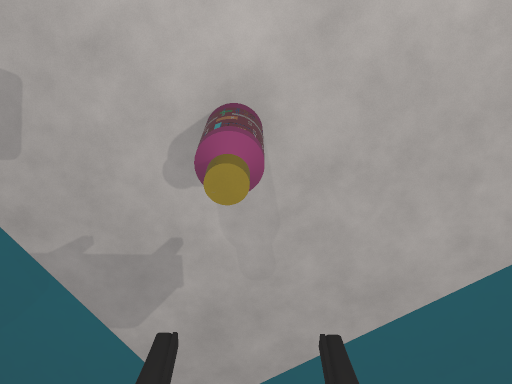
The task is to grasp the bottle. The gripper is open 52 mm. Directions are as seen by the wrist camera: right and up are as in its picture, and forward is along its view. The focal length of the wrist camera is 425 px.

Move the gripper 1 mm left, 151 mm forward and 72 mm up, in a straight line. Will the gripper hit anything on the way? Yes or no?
Yes

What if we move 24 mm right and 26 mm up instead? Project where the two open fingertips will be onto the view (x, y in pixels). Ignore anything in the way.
[242, 267] and [382, 269]

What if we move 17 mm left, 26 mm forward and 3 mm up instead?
[148, 310] and [269, 312]

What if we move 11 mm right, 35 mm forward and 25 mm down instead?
[216, 366] and [331, 368]
